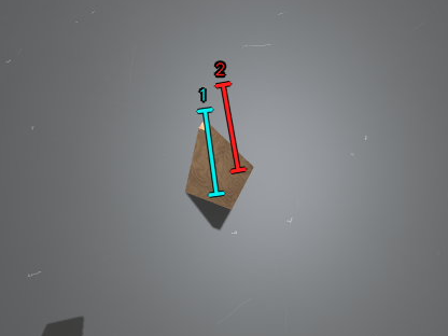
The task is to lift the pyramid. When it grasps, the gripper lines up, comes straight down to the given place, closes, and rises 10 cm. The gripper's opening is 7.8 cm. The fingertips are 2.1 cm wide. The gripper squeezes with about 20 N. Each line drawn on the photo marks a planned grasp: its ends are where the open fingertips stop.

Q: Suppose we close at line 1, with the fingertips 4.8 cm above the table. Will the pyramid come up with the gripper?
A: Yes
